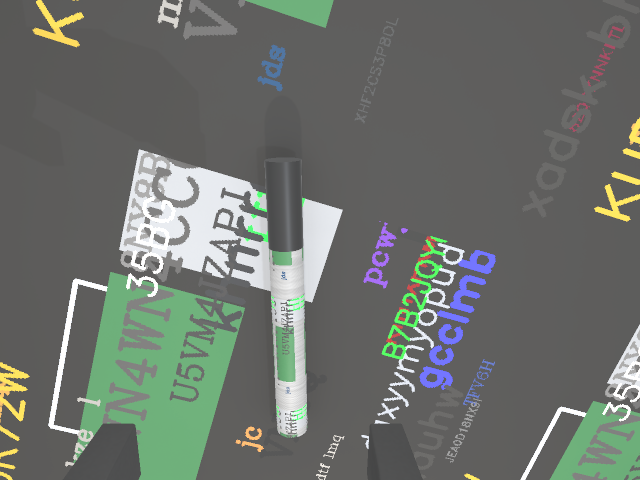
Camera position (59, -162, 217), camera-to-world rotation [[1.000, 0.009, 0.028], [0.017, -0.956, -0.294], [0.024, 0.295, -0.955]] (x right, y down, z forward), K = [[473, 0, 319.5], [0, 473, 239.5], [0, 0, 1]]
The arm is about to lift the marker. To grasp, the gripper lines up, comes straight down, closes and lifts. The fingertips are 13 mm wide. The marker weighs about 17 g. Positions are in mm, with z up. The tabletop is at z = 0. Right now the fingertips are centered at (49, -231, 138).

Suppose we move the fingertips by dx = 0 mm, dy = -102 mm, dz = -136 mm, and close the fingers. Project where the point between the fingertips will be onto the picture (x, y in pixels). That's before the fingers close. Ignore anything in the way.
(285, 424)

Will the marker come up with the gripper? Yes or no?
Yes
